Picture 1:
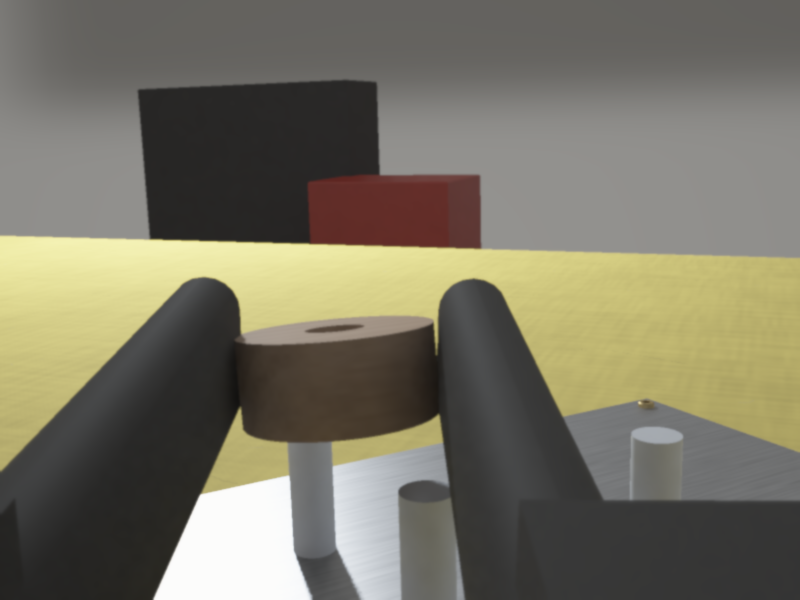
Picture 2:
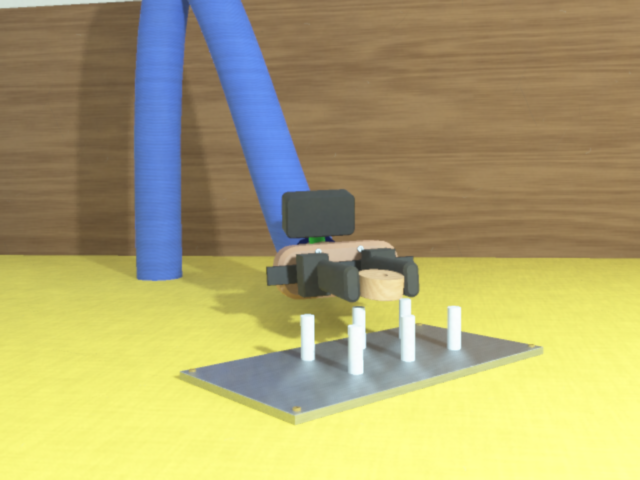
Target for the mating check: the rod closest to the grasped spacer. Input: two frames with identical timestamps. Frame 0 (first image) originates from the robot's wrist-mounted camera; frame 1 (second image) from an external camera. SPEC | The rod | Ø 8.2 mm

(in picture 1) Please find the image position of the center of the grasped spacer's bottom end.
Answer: [342, 418]
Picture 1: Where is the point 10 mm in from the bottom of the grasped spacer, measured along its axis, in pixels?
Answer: [336, 351]
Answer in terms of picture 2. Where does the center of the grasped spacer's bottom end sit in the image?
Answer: [379, 295]
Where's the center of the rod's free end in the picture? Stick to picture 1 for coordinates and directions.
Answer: [426, 491]
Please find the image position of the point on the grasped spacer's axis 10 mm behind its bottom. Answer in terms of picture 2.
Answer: [380, 280]
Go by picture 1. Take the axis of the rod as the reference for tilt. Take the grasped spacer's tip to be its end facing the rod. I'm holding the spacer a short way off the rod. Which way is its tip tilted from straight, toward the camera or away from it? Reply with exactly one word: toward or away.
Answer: toward
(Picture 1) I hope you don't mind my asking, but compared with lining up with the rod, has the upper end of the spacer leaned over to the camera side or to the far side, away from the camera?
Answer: Far side
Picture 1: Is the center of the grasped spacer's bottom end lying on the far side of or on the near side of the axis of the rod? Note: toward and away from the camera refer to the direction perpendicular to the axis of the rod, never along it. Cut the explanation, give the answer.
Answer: far side
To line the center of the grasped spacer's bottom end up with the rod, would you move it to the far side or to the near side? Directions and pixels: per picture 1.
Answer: near side
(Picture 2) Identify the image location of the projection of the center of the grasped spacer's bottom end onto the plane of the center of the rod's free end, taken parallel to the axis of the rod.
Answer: [379, 308]
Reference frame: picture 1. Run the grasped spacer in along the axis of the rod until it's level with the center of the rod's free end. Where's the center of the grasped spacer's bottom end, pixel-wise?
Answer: [344, 473]
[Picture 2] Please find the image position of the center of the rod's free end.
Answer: [358, 307]
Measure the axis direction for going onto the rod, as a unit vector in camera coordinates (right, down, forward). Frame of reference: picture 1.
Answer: [0.03, 0.98, 0.19]
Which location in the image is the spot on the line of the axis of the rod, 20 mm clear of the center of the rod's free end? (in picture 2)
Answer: [358, 276]
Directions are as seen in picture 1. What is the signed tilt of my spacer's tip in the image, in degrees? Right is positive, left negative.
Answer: 3°
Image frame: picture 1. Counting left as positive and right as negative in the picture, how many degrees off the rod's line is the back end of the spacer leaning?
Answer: 3°
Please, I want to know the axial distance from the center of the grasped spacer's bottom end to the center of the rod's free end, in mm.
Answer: 9 mm
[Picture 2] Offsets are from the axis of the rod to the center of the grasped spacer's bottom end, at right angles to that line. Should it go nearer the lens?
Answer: No
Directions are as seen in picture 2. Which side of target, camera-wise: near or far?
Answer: Near.
